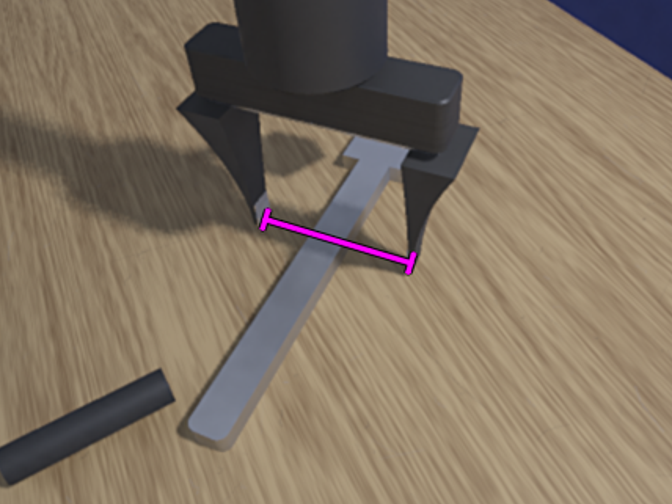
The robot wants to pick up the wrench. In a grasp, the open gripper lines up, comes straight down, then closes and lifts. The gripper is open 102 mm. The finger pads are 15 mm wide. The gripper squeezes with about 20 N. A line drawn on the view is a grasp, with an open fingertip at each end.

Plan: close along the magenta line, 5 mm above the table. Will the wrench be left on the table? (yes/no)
no
